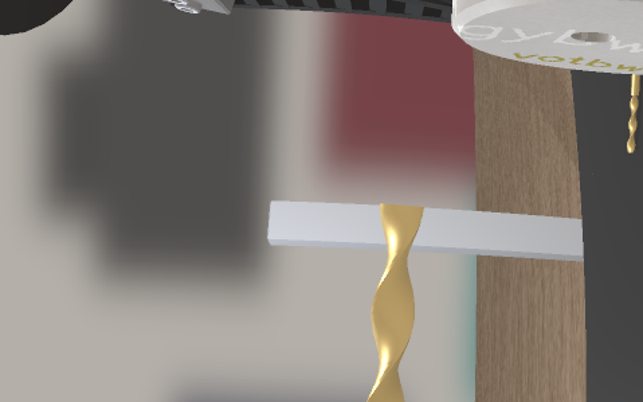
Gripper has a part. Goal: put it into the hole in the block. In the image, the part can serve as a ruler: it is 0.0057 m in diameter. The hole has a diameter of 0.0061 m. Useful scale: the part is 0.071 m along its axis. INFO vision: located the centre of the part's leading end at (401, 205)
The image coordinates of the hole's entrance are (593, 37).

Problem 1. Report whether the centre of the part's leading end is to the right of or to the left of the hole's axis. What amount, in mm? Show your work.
Leading end at (401, 205), hole at (593, 37)
Gap along the axis ≈ 23.9 mm
Pushed straight in, it lands at (408, 22)
Its miss has a component of 186.9 px to the left
Scale that way ≈ 7.72 px/mm
Offset = 186.9 / 7.72 = 24.2 mm
=> Left, 24.2 mm
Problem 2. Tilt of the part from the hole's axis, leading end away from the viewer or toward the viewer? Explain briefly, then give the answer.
If it were straight, the part would be seen about 93° from end-on
It's seen about 88° from end-on
Its rear end leans 93 - 88 = 5° toward the viewer, so its leading end points away from the viewer
=> Away
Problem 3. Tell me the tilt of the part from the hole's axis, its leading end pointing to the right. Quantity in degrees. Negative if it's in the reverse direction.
2
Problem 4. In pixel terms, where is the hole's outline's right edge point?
(615, 39)
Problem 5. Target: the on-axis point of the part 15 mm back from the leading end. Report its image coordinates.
(392, 320)
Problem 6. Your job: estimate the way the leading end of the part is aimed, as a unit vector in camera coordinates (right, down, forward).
[0.08, -0.99, -0.14]
